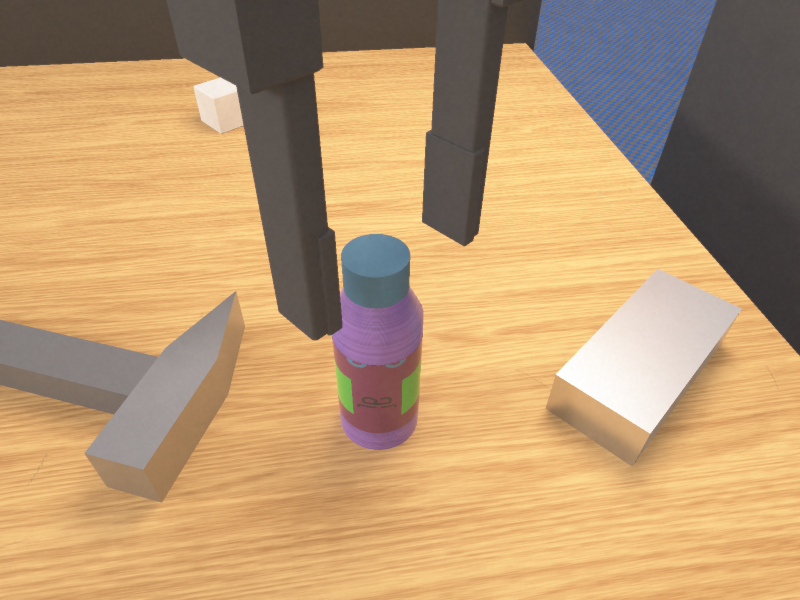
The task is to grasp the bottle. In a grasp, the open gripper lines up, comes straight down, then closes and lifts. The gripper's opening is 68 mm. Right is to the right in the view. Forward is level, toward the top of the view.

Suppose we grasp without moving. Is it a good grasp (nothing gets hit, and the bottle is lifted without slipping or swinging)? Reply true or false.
true
